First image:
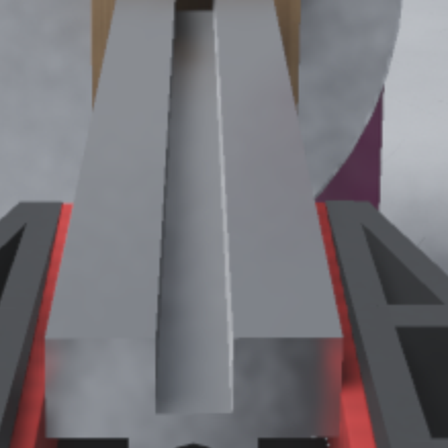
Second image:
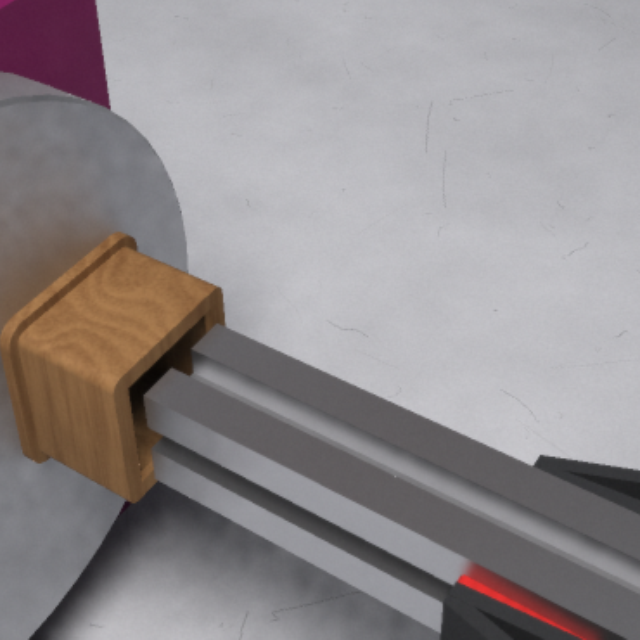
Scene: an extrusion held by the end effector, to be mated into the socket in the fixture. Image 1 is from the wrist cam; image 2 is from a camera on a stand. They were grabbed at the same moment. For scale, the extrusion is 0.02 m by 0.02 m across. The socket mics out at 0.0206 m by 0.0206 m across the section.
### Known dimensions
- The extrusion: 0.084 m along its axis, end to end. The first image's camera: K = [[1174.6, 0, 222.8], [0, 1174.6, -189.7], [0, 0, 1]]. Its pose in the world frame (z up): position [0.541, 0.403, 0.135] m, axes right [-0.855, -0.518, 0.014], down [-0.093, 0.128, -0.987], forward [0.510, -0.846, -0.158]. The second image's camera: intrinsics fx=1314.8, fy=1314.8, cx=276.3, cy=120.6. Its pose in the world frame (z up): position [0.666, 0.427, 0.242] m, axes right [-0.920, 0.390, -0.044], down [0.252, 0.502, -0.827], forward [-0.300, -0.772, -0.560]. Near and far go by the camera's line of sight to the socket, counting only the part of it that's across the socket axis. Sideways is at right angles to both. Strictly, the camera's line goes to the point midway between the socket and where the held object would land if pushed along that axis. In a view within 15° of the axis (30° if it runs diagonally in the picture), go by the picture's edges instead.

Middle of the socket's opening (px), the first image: [196, 36]
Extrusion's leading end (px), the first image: [194, 41]
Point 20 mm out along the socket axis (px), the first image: [196, 92]
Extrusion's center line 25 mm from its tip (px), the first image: [194, 116]
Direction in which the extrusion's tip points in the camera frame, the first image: [-0.02, -0.16, 0.99]
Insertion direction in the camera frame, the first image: [-0.02, -0.16, 0.99]
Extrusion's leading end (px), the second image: [186, 400]
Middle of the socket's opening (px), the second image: [176, 394]
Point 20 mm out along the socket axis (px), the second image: [272, 442]
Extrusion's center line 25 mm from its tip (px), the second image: [308, 461]
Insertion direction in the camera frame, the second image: [-0.82, -0.29, 0.49]
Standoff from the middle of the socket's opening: 2.2 mm
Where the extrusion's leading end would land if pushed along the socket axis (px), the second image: [176, 395]
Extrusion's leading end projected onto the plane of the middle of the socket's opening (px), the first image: [194, 36]

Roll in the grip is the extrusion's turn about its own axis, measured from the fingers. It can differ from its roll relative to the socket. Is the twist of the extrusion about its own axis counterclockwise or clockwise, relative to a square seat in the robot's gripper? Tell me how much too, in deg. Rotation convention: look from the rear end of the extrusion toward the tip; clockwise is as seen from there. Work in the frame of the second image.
0.3° clockwise

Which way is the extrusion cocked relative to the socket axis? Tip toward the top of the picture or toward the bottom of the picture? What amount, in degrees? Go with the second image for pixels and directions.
0.1° down

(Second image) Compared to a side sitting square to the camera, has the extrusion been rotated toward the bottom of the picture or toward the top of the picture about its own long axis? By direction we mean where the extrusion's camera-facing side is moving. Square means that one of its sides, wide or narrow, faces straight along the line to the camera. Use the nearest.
Up

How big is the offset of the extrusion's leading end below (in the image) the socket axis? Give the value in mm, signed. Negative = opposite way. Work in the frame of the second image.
0.2
